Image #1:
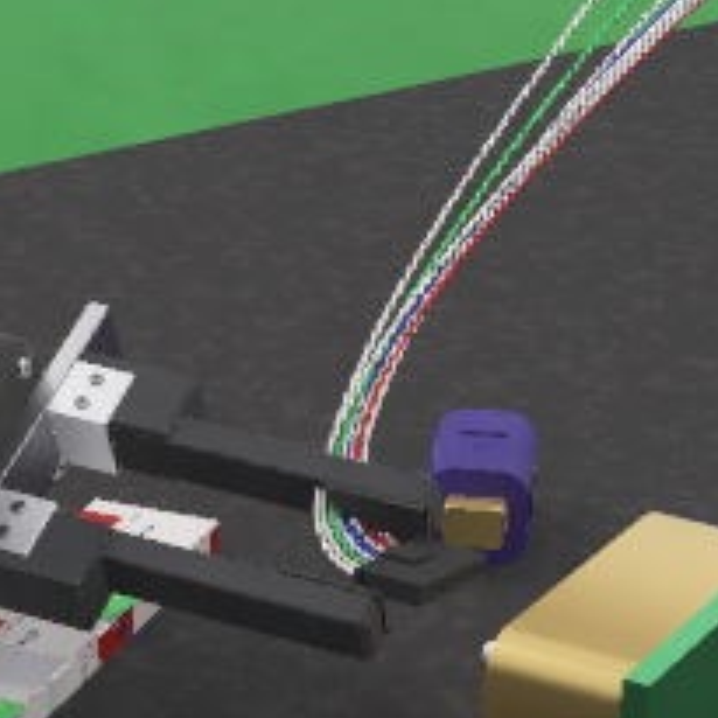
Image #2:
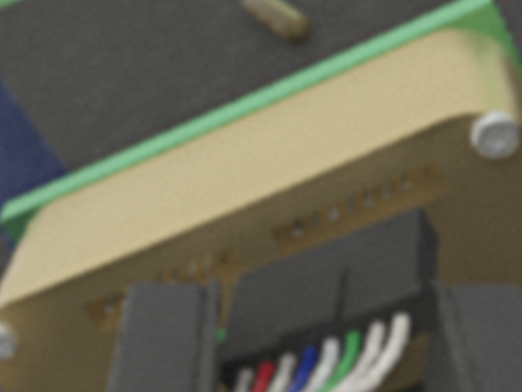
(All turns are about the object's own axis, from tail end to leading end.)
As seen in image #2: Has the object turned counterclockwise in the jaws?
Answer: yes

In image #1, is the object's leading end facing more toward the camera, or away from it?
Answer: toward
